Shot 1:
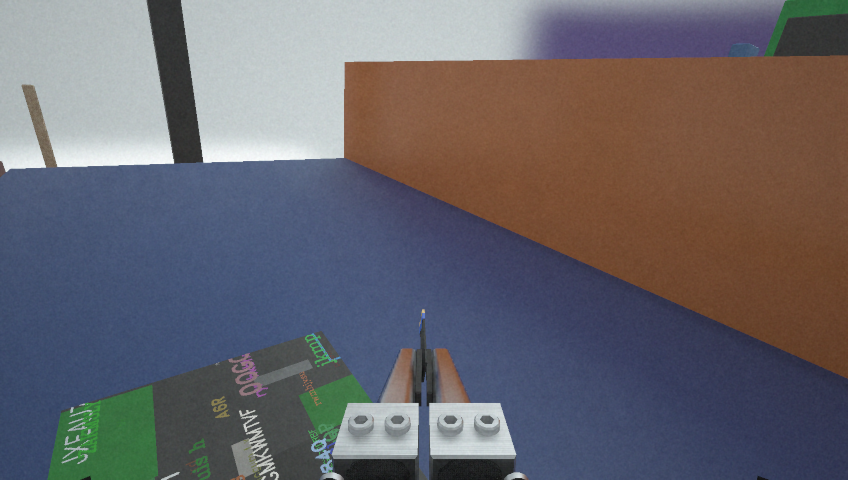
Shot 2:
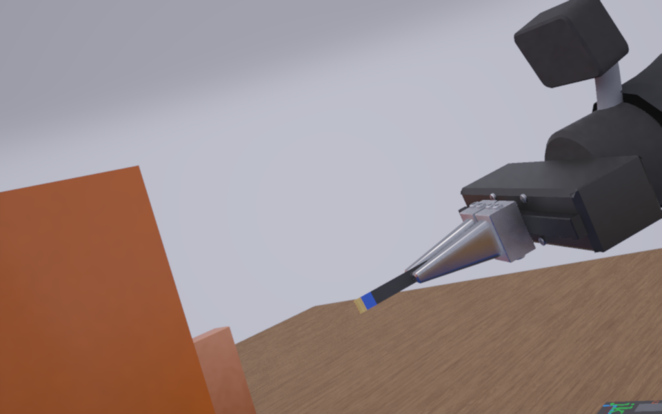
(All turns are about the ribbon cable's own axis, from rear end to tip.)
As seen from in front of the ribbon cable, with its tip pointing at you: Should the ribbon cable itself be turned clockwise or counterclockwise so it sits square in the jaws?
Clockwise
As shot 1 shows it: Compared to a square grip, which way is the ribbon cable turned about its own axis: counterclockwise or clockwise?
Clockwise
